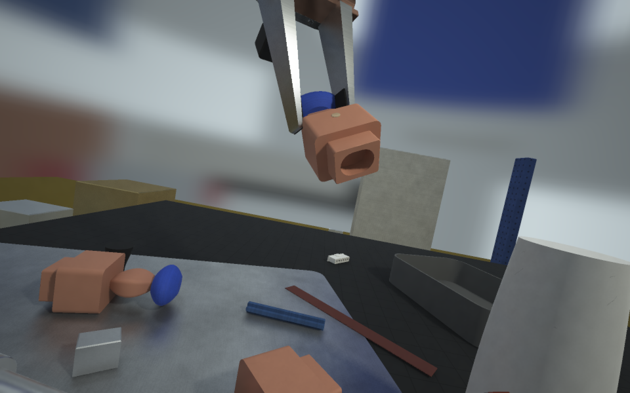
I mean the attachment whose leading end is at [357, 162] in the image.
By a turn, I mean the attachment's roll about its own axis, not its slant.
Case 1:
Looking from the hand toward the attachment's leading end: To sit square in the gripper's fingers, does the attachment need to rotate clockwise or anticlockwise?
Anticlockwise
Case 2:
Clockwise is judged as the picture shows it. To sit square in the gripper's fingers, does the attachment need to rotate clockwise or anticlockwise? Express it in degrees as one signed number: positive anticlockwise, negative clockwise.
-29
